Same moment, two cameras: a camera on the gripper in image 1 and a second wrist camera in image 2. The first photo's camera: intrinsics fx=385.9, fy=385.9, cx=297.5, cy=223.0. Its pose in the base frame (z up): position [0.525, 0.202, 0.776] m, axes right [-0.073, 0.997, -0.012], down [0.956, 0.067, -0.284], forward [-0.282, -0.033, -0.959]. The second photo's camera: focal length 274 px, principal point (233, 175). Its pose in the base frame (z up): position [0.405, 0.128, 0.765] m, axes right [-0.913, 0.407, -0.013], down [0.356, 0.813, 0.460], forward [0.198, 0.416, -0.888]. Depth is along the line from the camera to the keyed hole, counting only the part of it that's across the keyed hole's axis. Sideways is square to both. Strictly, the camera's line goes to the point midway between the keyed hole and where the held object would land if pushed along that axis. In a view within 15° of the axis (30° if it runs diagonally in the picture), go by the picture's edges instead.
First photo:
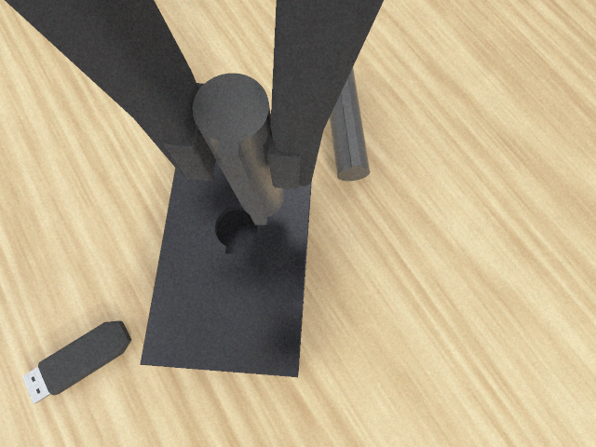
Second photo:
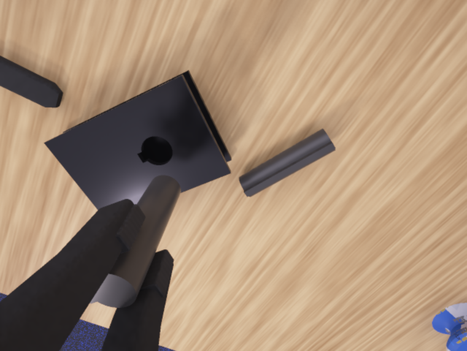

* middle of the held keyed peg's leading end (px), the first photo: (261, 196)
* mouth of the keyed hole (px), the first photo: (236, 227)
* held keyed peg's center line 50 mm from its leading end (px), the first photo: (242, 141)
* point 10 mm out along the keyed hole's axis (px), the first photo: (232, 220)
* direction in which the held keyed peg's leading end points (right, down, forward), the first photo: [0.01, 0.23, 0.97]
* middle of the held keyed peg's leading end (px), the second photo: (165, 188)
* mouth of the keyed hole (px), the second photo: (156, 151)
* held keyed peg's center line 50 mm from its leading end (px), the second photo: (131, 253)
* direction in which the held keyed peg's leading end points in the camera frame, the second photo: [0.06, -0.48, 0.88]
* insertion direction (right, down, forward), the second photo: [0.01, -0.46, 0.89]
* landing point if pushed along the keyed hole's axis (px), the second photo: (175, 166)
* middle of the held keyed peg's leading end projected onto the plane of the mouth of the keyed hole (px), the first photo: (268, 218)

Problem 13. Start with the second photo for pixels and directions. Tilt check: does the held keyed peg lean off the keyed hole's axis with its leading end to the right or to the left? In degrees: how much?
right, 2°

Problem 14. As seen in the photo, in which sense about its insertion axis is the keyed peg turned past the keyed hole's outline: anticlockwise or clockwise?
anticlockwise

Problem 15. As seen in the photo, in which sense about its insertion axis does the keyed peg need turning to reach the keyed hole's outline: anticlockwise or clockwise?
clockwise

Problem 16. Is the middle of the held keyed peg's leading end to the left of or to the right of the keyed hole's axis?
right

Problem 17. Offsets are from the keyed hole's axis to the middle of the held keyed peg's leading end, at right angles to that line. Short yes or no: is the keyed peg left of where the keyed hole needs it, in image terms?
No

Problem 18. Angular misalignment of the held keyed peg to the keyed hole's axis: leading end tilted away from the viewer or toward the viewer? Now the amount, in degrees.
toward, 3°

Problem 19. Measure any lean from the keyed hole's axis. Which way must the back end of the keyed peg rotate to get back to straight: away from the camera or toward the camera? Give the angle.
Toward the camera, 3°
